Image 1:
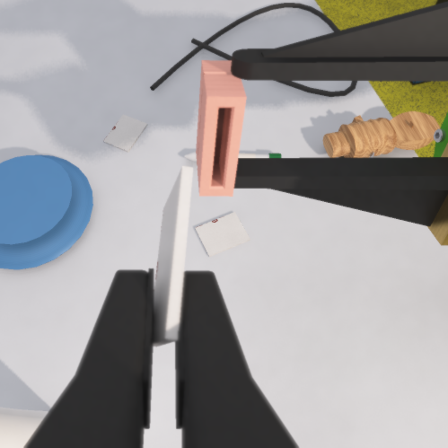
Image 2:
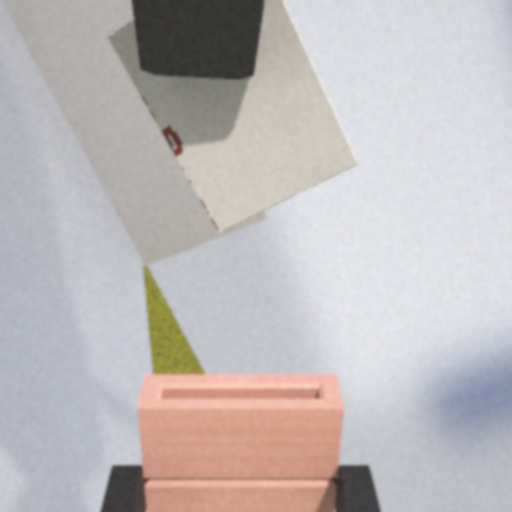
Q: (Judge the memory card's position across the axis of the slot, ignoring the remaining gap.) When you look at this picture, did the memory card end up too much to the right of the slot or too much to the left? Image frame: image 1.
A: left
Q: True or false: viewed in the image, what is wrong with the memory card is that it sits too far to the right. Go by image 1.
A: False
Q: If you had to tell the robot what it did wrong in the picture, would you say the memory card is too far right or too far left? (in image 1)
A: I'd say it's too far left.
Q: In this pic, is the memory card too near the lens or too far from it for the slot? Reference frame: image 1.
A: Too near
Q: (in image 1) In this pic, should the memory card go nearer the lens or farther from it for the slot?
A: Farther
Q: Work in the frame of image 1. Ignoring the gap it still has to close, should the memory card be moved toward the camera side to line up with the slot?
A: No
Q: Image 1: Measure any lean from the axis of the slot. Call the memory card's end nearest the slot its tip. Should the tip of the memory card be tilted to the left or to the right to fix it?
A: The tip should be tilted to the left.
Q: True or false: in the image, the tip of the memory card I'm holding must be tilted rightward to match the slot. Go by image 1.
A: False
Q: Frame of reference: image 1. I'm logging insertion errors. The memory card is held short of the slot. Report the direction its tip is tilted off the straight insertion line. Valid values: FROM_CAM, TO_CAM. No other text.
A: TO_CAM
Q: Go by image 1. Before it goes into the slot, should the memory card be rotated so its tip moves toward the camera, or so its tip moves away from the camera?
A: It should be rotated so its tip moves away from the camera.
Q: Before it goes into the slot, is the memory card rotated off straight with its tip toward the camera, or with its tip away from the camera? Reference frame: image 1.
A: It's rotated with its tip toward the camera.
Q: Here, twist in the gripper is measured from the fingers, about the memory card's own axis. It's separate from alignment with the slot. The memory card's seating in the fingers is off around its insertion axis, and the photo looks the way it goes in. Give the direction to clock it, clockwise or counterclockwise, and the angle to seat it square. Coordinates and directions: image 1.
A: counterclockwise, 9°
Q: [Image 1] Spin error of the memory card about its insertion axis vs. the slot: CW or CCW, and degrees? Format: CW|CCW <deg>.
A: CW 10
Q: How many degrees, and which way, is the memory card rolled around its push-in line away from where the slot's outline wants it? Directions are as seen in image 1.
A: 10° clockwise.
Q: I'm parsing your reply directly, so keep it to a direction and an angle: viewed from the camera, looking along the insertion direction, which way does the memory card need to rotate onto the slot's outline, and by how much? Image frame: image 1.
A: counterclockwise 10°
